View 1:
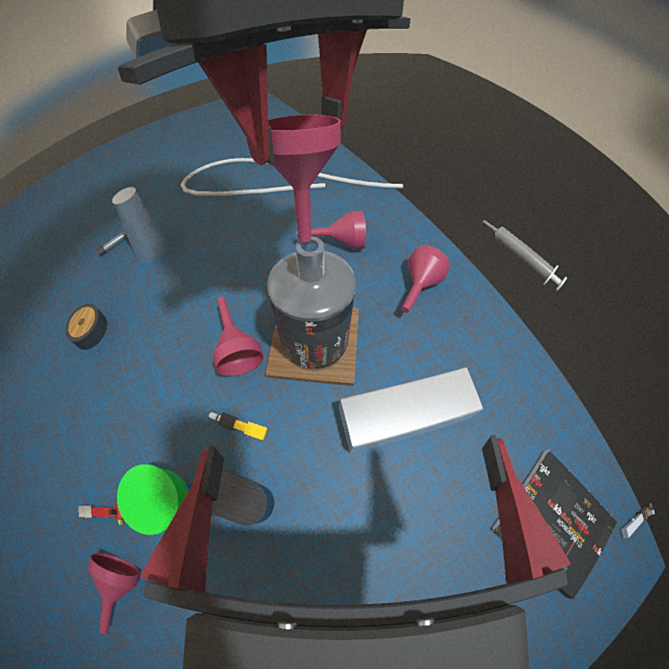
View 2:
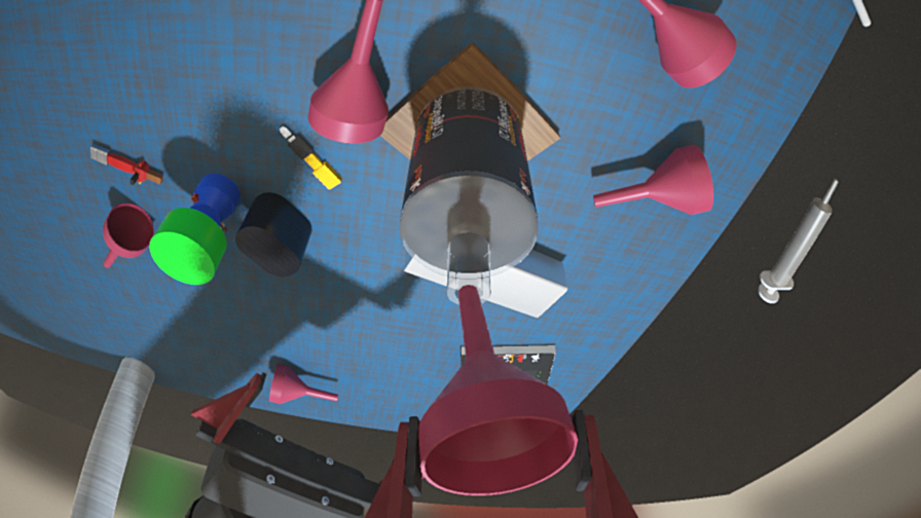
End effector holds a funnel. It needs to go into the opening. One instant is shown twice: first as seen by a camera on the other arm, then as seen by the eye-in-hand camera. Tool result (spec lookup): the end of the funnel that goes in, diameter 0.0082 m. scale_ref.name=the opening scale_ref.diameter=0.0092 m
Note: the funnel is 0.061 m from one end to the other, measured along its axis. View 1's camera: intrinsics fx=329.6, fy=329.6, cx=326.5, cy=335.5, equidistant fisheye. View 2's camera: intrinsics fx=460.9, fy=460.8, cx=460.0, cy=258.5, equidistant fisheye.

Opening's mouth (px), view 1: (309, 245)
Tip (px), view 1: (304, 238)
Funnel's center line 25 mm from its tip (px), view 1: (302, 195)
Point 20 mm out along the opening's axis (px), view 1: (308, 216)
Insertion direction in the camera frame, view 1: [-0.01, 0.49, 0.87]
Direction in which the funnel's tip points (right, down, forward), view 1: [0.02, 0.66, 0.75]
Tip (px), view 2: (467, 292)
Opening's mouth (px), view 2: (468, 293)
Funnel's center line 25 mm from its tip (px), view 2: (478, 349)
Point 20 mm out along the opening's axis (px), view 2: (468, 343)
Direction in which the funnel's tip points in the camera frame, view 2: [-0.11, -0.58, 0.81]
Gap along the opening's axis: 2.6 mm
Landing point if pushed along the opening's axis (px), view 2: (467, 286)
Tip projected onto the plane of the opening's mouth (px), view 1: (305, 242)

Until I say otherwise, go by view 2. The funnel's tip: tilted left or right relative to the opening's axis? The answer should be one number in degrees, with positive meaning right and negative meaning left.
-7

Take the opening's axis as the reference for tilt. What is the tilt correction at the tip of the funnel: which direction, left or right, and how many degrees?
Right, 7°

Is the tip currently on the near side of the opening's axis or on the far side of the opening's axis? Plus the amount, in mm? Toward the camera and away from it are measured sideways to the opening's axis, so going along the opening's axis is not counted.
Near side, 3.5 mm

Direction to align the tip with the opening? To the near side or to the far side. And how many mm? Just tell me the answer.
Far side, 3.5 mm

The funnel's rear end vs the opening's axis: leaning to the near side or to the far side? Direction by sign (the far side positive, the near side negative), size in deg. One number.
-10

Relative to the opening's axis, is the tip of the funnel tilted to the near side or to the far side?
Far side

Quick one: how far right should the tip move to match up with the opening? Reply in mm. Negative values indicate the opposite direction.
+0.3

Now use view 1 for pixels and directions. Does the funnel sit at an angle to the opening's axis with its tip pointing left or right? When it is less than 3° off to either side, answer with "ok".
ok
